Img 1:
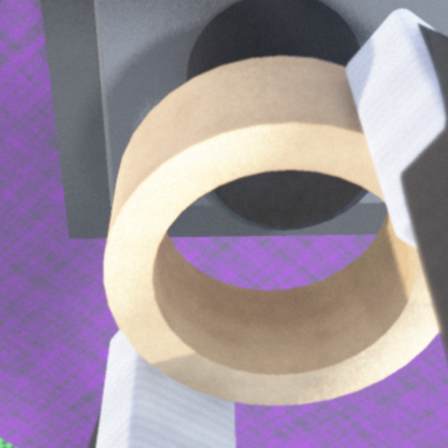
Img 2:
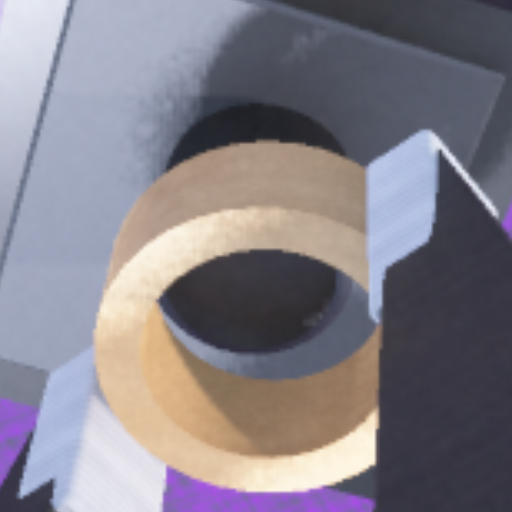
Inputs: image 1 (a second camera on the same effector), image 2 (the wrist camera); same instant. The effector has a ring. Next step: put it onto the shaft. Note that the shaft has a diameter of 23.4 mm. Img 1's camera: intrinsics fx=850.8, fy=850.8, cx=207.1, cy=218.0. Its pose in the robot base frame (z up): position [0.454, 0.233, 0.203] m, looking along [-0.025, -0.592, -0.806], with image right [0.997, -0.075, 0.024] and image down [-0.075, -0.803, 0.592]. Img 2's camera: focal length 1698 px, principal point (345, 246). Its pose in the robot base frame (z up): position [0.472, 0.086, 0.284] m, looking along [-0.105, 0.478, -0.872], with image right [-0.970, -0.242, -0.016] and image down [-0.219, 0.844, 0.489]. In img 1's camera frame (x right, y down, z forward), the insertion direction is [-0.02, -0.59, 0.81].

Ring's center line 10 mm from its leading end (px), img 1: (280, 256)
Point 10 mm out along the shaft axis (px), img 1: (300, 210)

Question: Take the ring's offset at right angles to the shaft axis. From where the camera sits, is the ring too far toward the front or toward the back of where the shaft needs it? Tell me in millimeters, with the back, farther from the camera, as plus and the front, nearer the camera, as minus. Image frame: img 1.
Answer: +2 mm

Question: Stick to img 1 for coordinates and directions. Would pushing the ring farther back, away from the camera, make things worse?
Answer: Yes
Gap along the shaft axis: 5 mm
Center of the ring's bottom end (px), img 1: (274, 201)

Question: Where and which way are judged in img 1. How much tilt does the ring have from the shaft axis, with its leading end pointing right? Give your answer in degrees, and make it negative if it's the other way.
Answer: 1
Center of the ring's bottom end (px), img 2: (272, 283)
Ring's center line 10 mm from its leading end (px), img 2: (268, 335)
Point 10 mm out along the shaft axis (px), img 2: (243, 323)
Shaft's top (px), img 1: (290, 158)
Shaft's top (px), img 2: (249, 275)
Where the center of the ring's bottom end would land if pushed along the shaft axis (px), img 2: (274, 262)

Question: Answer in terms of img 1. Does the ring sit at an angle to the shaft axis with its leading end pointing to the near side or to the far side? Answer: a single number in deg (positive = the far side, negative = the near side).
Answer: 2
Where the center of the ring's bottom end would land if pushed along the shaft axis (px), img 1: (270, 177)

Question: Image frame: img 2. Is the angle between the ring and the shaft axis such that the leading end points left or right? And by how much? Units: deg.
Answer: 1° left
